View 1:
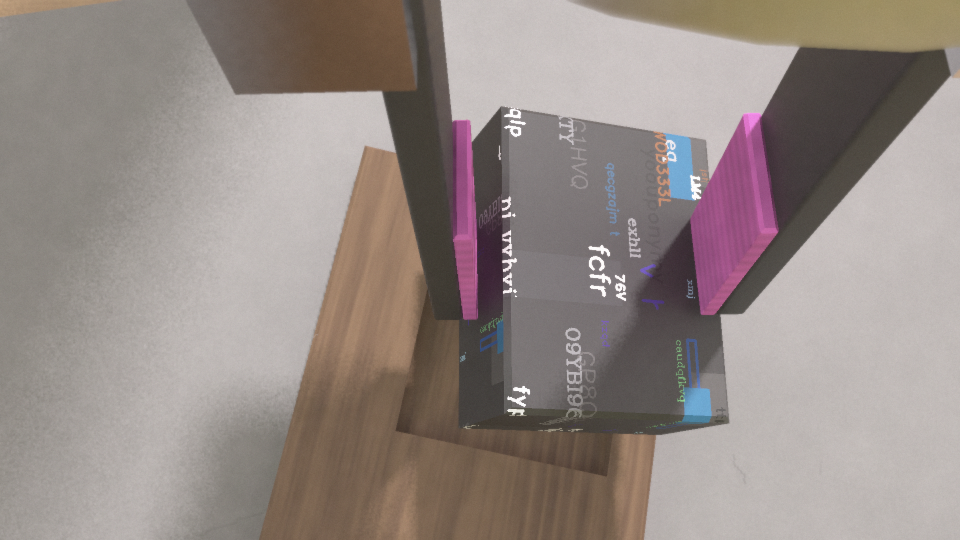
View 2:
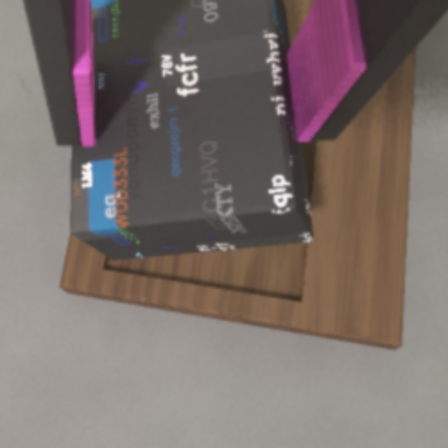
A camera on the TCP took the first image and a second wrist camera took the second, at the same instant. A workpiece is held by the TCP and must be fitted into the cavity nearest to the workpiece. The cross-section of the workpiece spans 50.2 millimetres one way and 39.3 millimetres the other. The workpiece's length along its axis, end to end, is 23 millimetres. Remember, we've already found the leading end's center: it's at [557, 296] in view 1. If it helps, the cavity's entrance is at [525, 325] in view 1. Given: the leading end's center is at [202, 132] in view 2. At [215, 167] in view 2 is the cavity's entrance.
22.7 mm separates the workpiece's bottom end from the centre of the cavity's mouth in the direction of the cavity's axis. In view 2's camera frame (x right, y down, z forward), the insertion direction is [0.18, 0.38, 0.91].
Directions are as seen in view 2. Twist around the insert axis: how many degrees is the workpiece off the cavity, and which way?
12°, counterclockwise
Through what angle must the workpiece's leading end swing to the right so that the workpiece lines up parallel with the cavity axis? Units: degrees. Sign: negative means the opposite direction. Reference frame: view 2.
-11
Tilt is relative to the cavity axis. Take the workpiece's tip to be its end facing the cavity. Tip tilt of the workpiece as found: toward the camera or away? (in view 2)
As found, the tip is tilted 4° toward the camera.
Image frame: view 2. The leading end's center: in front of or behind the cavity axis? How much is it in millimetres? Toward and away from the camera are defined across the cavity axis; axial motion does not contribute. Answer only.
0.5 mm behind
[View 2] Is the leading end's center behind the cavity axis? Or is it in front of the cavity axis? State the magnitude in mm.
0.5 mm behind
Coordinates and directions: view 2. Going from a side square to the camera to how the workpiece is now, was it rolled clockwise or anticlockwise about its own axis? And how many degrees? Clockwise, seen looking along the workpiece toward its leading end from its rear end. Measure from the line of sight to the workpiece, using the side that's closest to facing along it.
29° clockwise
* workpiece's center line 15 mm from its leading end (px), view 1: [593, 275]
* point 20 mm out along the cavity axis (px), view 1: [545, 298]
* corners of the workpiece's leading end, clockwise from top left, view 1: [463, 163], [638, 188], [652, 430], [462, 423]
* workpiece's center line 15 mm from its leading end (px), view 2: [182, 103]
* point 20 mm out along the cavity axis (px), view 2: [211, 138]
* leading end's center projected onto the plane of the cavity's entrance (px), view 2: [208, 166]
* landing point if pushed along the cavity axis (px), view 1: [532, 327]
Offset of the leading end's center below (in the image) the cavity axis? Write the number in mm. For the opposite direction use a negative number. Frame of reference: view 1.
0.4
